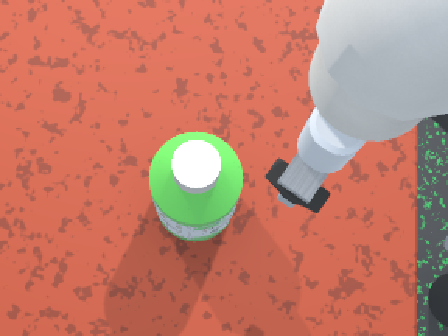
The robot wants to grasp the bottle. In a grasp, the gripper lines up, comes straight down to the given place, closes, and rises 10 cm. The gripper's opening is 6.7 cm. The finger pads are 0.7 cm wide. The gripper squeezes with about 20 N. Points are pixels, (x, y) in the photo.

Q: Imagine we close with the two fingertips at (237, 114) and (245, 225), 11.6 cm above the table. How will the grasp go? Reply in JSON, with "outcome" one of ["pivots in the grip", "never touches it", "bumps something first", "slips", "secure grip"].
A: {"outcome": "never touches it"}
